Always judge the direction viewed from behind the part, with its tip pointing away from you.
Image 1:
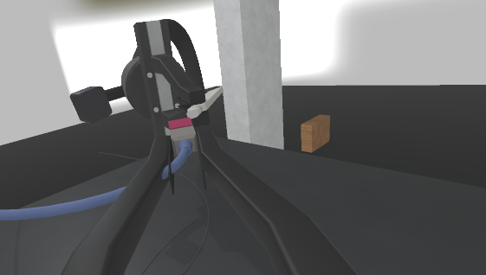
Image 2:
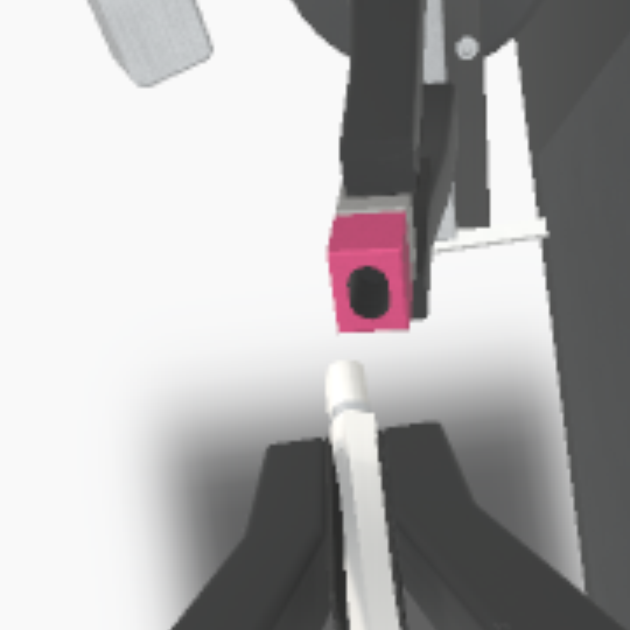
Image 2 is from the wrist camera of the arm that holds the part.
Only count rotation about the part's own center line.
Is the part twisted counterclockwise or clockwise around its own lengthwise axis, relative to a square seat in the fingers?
Clockwise
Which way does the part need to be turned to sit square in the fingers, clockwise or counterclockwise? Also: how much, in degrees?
Counterclockwise, 14°
